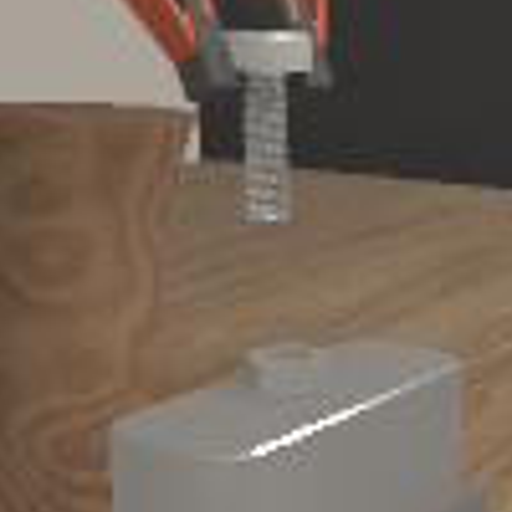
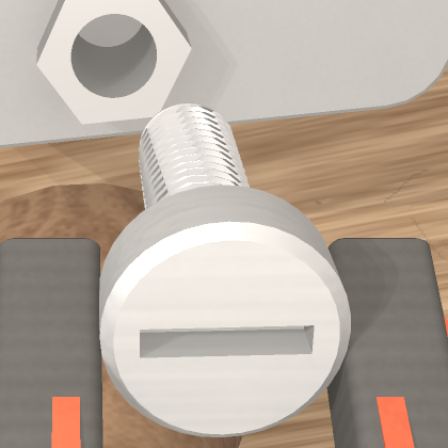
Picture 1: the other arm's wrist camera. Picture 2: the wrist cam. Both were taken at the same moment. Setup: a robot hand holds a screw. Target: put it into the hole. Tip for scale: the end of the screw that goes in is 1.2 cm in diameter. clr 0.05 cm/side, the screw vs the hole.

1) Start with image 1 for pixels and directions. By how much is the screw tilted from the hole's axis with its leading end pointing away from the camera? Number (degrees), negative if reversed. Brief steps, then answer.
If it were straight, the screw would be seen about 81° from end-on
It's seen about 82° from end-on
Its back end leans 82 - 81 = 1° further from the camera, so its leading end points nearer to the camera
Final answer: -1

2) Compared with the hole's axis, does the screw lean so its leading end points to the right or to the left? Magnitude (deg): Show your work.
Leading end at [267, 218]
30 mm back along its center line: [265, 100]
If it were straight, that would be at [265, 100]
The difference has a component of 0.3 px to the right
At about 4.06 px/mm, that's 0.3 / 4.06 = 0.1 mm
Its back end leans asin(0.1 / 30) = 0° that way
Final answer: 0°

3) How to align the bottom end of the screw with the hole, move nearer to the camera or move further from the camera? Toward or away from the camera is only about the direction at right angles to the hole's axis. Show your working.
Image 1: leading end at [267, 218], hole at [287, 355]
Image 2: leading end at [185, 146], hole at [114, 56]
Let g be the gap along the axis, d the offset away from image 1's camera, and s the offset to the right in image 1
s ≈ -4.8 mm
In image 1 it looks 35.6 mm out along the axis: 0.96 g + 0.27 d = 35.6
In image 2 it looks 7.2 mm across the axis (right is positive): -0.79 d - 0.61 s = 7.2
Solving: g = 38.6 mm, d = -5.4 mm
Final answer: Further

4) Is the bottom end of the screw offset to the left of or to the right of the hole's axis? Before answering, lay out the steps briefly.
Leading end at [267, 218], hole at [287, 355]
Gap along the axis ≈ 38.6 mm
Pushed straight in, it lands at [269, 361]
Its miss has a component of 18.1 px to the left
Scale that way ≈ 3.79 px/mm
Offset = 18.1 / 3.79 = 4.8 mm
Final answer: Left
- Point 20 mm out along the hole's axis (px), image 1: [286, 283]
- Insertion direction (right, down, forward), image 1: [-0.04, 0.97, 0.25]
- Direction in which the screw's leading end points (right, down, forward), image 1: [-0.04, 0.97, 0.23]
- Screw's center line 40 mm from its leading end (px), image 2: [218, 305]
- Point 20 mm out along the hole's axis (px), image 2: [120, 101]
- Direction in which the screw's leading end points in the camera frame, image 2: [0.00, -0.50, 0.87]
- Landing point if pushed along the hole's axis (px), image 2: [162, 52]
